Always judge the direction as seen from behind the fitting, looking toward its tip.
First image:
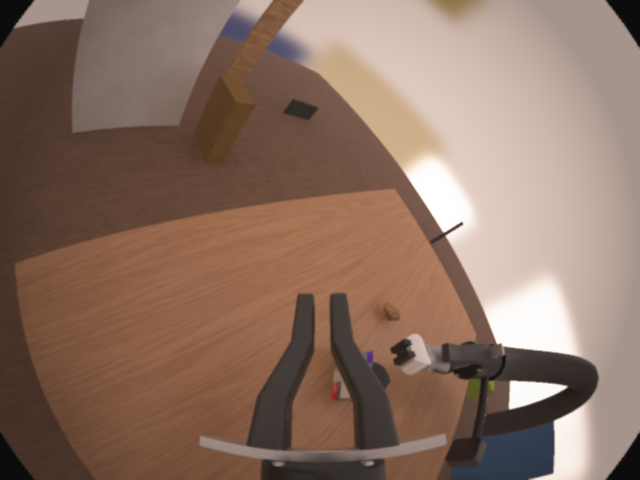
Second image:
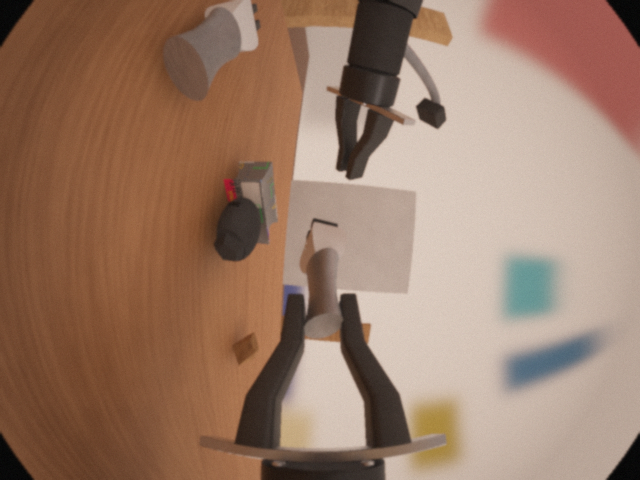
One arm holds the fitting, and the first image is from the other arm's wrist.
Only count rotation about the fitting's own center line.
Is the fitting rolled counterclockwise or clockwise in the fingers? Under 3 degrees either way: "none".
Clockwise
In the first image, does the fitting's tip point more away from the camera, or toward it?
Toward
